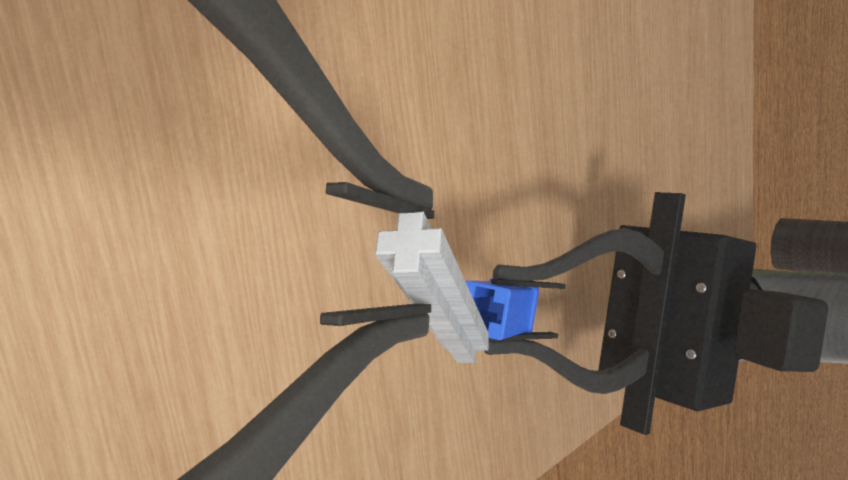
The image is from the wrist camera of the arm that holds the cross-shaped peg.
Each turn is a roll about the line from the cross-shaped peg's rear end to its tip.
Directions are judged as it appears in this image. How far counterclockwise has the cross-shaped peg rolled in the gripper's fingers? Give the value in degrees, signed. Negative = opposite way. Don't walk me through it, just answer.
+3.5
